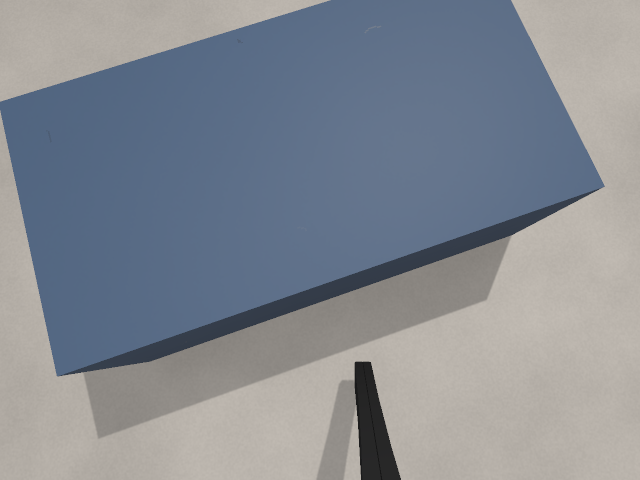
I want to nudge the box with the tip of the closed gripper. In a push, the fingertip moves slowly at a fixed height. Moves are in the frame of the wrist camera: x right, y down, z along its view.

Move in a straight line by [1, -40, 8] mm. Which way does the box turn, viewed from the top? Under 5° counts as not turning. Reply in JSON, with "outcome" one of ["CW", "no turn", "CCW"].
{"outcome": "CCW"}

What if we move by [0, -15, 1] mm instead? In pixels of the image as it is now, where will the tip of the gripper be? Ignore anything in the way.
[361, 313]
